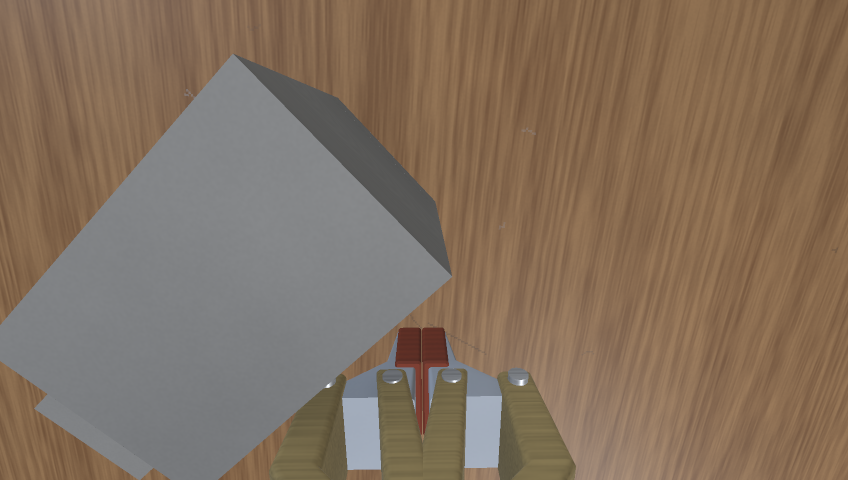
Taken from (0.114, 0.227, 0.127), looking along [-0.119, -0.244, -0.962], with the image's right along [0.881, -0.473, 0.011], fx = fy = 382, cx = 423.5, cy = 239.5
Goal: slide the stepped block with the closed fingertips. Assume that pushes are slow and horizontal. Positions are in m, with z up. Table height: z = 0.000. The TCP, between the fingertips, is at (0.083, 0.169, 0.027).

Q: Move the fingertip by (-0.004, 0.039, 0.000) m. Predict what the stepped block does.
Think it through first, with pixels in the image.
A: The push goes from (421, 360) to (341, 259).
In the image, it goes mostly up.
The center of mass is at (257, 276). Projected to the push's height, it's at (261, 273).
The push's line passes right of the center of mass.
Pushing up, right of the center of mass, turns it counterclockwise.
Answer: It slides, and turns counterclockwise by about 20° (seen from above).
